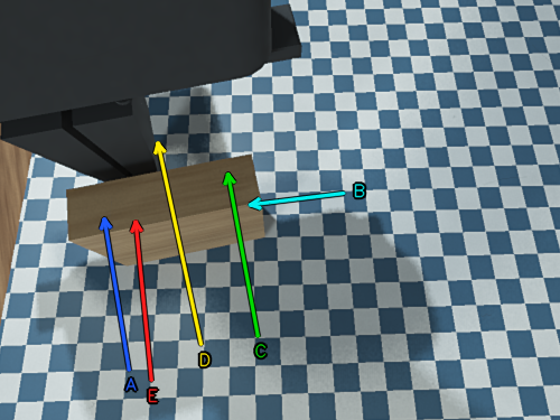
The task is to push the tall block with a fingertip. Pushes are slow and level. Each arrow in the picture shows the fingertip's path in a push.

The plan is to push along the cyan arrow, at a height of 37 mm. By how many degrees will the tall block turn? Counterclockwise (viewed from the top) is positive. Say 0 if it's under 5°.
0
